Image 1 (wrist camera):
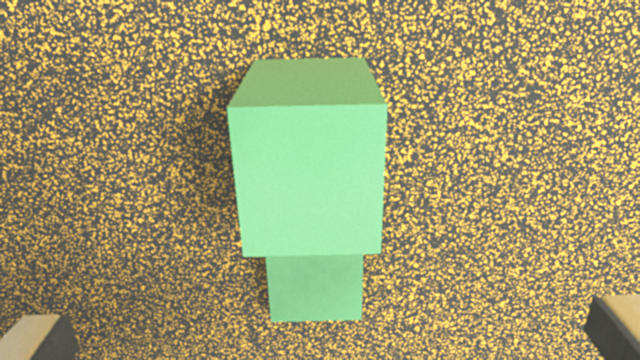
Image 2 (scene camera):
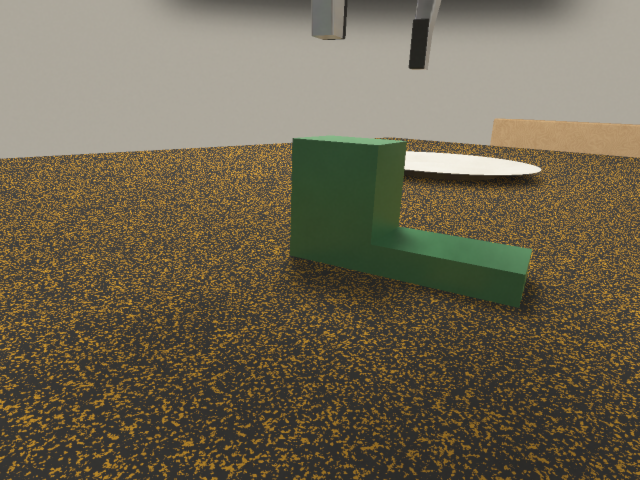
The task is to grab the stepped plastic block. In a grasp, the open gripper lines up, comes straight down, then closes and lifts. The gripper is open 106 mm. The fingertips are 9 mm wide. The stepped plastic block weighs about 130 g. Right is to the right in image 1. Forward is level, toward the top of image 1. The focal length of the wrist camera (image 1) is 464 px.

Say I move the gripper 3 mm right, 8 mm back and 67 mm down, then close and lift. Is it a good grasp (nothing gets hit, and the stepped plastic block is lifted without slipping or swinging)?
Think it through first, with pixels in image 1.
Open fingertips: [179, 208] and [486, 197]
Their height above the table: 33 mm
Way in: clear.
The fingers overlap it by 28 mm from their tips.
Width at the pads: 39 mm
Once gripped, the pads press on it head-on.
Weight: about 130 g
Center of mass: [311, 178], 6 mm horizontally from the middle of where it's gripped
The pads can hold that.
Answer: Yes.
